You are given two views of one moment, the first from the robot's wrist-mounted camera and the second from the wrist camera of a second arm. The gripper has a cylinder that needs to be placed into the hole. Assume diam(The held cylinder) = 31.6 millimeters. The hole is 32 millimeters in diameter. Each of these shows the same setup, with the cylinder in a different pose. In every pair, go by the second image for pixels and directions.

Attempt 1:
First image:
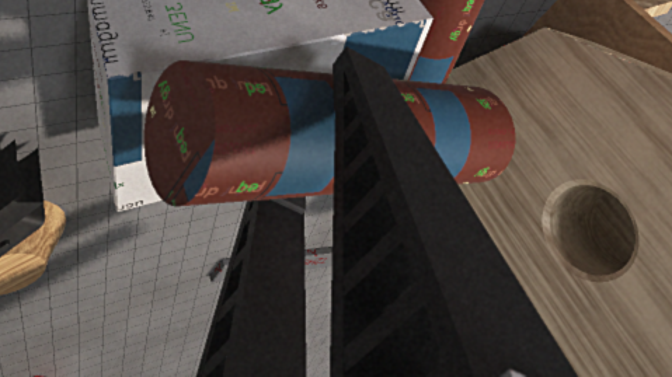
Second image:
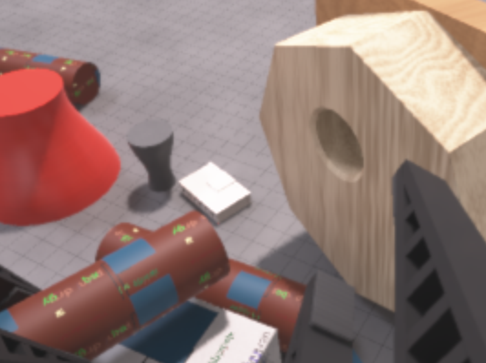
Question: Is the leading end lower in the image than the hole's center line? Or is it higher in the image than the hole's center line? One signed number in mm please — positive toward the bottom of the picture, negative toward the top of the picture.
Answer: 9.7

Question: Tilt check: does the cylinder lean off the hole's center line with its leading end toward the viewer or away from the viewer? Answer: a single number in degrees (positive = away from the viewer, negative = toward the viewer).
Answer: 3

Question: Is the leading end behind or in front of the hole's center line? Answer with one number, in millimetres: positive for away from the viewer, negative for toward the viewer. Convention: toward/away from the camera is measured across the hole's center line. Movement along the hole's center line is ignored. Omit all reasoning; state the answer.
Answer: 31.5
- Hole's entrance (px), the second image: (335, 144)
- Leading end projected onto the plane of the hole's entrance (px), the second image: (318, 179)

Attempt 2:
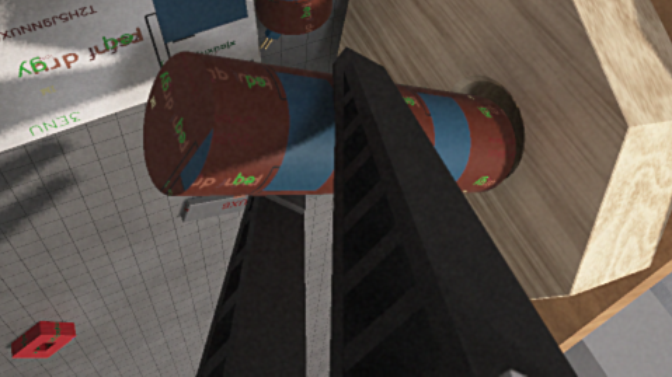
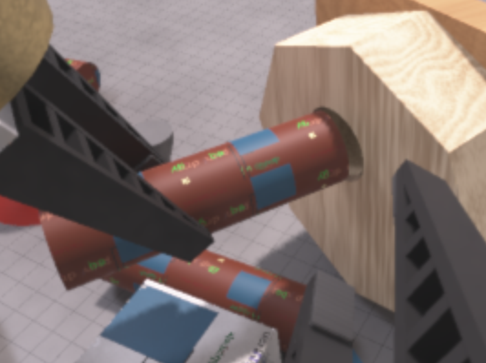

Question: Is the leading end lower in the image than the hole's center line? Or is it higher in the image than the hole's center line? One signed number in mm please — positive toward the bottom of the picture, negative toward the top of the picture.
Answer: -0.6

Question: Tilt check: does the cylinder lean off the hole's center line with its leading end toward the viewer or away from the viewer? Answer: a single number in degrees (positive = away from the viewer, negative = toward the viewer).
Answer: -9

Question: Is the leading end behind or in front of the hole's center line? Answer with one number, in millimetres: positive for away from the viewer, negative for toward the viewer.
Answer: -4.4
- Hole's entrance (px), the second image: (335, 144)
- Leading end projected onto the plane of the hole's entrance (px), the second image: (339, 141)

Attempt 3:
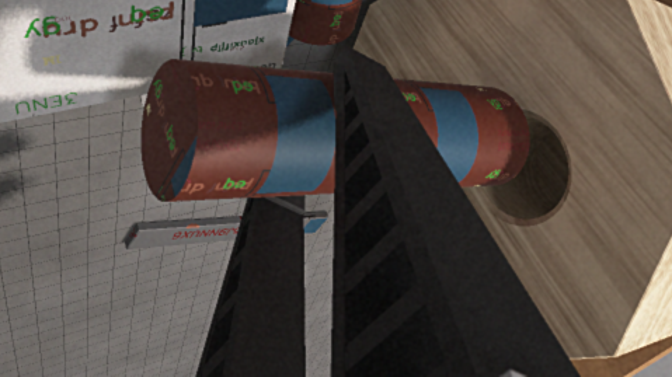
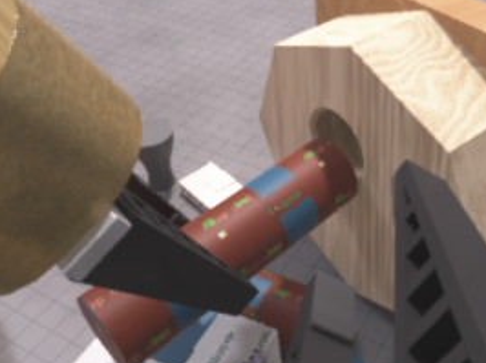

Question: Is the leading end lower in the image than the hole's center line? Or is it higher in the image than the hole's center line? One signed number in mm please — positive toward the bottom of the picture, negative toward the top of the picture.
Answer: 8.6

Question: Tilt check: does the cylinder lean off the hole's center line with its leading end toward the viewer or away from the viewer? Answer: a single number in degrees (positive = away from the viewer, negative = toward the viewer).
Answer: 2

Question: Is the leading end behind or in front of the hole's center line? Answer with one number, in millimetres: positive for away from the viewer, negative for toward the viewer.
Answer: 8.7
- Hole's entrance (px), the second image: (335, 144)
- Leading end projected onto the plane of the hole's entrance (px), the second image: (337, 166)

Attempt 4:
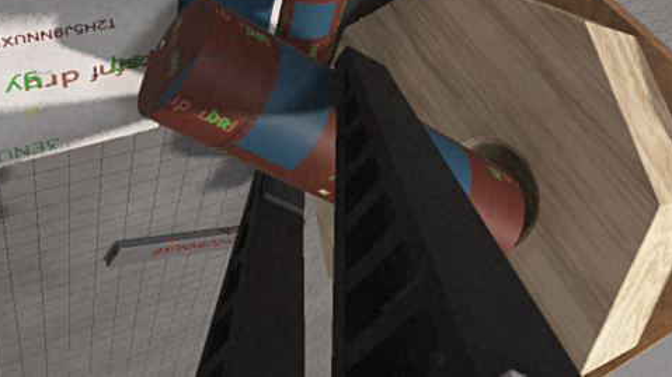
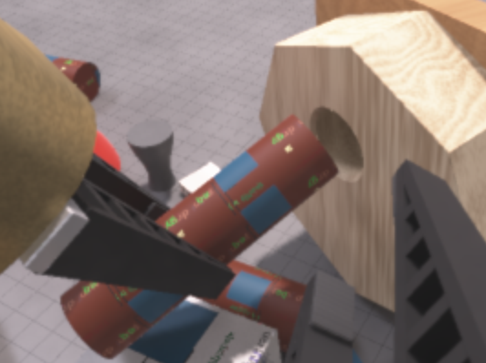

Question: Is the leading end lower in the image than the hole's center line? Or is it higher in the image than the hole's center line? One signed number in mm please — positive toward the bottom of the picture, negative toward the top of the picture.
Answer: -4.6

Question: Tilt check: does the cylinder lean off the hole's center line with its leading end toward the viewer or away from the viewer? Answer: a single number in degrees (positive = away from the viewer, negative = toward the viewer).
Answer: -21

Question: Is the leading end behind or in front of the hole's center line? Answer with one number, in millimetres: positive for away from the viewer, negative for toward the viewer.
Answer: -5.4
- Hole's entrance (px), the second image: (335, 144)
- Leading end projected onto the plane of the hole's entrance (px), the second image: (336, 132)

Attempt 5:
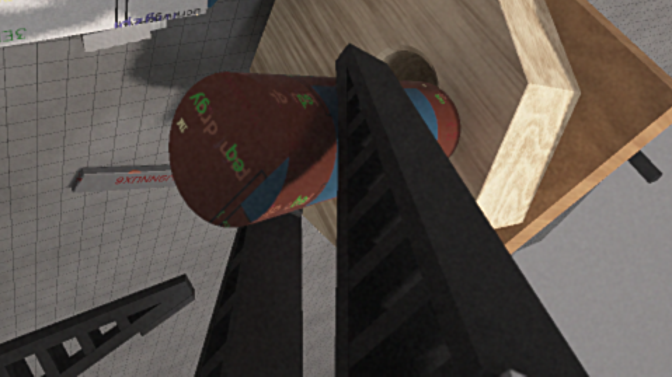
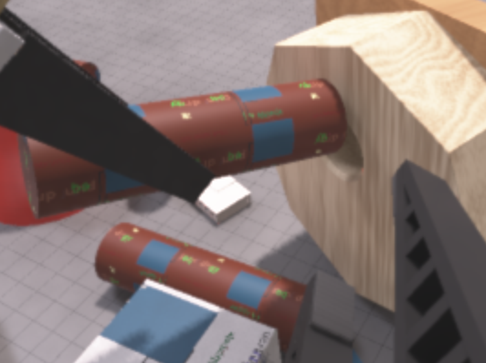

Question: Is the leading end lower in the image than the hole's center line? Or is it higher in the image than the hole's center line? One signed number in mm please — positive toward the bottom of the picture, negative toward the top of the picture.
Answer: -12.8

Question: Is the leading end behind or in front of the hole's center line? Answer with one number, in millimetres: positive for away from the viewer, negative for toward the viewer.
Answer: -11.7
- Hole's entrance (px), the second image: (335, 144)
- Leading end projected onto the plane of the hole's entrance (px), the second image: (333, 111)

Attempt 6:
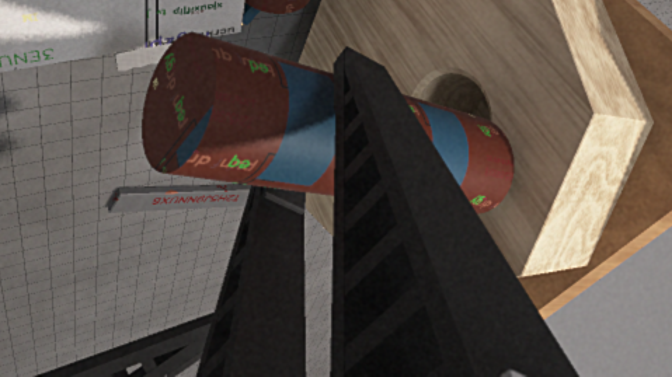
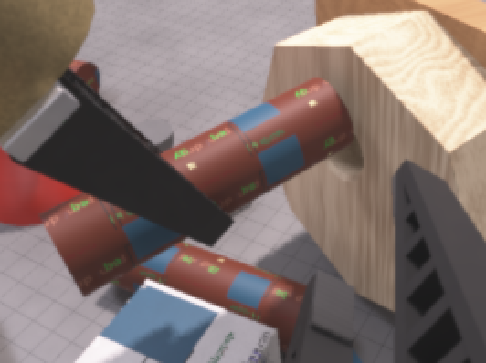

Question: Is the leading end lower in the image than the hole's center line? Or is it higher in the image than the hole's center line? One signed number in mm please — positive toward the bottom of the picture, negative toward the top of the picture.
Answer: -13.2

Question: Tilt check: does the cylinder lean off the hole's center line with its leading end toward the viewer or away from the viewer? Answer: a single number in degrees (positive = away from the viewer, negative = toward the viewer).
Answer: -6

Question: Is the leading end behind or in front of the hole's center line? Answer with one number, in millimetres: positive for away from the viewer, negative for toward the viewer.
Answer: -14.3
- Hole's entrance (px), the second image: (335, 144)
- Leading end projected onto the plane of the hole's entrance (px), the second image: (336, 109)
